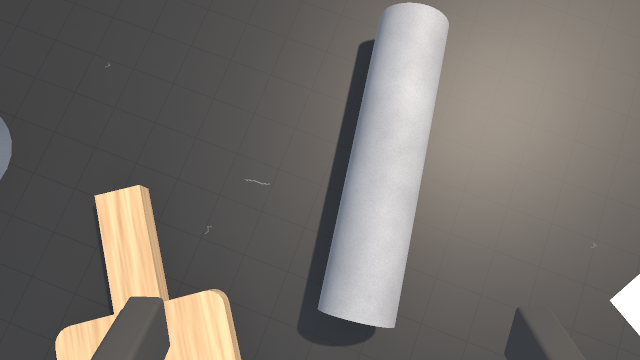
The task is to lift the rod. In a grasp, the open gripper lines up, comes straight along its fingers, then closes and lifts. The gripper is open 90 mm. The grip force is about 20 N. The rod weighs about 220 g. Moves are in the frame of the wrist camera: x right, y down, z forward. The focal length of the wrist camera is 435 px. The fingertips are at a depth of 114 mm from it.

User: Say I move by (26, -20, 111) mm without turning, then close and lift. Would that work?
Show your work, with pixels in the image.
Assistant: Open fingertips: (292, 213) and (465, 218)
Their height above the table: 39 mm
Way in: clear.
The fingers overlap it by 9 mm from their tips.
They meet a corner or a slope.
That's too steep for friction to hold.
Answer: No

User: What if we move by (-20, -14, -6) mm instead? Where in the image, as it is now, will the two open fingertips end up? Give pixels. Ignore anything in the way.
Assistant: (78, 272) and (438, 281)
